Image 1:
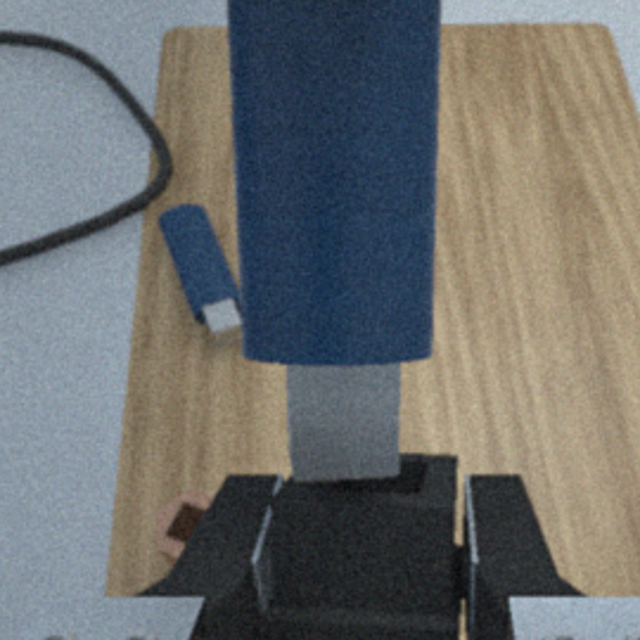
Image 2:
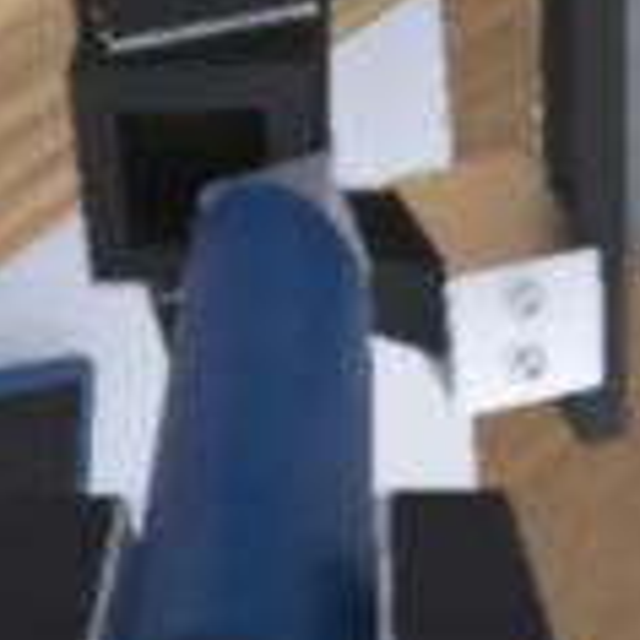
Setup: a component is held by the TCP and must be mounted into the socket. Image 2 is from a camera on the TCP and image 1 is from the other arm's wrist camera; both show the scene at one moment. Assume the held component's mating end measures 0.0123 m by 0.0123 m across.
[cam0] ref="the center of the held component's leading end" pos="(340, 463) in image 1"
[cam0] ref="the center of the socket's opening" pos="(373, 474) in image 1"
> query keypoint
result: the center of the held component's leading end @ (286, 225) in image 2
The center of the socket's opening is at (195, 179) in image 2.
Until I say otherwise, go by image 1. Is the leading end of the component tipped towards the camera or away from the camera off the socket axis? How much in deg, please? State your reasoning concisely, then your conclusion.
If it were straight, the component would be seen about 72° from end-on
It's seen about 72° from end-on
Its back end leans 72 - 72 = 0°
Answer: 0 deg
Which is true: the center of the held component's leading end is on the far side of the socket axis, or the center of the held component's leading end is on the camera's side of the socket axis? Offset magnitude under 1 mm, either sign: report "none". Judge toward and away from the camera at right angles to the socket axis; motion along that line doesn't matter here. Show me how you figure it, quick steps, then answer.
Image 1: leading end at (340, 463), socket at (373, 474)
Image 2: leading end at (286, 225), socket at (195, 179)
Let g be the gap along the axis, d the offset away from image 1's camera, and s the offset to the right in image 1
s ≈ -4.3 mm
In image 1 it looks 1.3 mm out along the axis: 0.95 g + 0.32 d + 0.01 s = 1.3
In image 2 it looks 9.2 mm across the axis (right is positive): -0.92 d - 0.39 s = 9.2
Solving: g = 4.2 mm, d = -8.2 mm
Answer: camera's side
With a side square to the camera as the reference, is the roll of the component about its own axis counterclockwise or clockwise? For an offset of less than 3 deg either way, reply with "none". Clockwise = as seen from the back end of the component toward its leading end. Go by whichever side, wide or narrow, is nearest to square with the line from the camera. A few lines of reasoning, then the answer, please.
Across its leading end, its midline runs from (292, 466) to (387, 461)
Square to the camera, that would run from (292, 464) to (388, 463)
So it's rolled about 6° counterclockwise
Answer: counterclockwise
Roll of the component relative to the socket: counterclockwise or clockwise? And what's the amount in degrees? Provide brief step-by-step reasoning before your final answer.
Across its leading end, its midline runs from (292, 466) to (387, 461)
Matched to the socket, that would run from (294, 461) to (387, 466)
So it's rolled about 17° counterclockwise
Answer: 17 deg counterclockwise
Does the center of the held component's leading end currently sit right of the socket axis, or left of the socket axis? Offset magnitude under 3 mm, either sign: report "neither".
left
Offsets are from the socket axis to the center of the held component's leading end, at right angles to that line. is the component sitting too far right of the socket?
no
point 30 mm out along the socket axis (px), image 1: (374, 247)
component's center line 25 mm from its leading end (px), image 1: (338, 255)
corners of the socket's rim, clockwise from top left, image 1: (333, 457), (428, 461), (420, 494), (311, 489)
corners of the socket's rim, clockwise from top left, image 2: (114, 111), (265, 108), (272, 244), (128, 246)
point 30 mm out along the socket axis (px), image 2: (165, 340)
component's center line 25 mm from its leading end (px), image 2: (276, 364)
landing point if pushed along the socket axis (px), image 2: (288, 205)
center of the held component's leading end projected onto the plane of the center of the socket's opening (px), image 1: (341, 495)
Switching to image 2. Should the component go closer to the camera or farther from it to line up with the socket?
Closer
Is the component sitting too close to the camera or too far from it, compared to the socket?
Too far
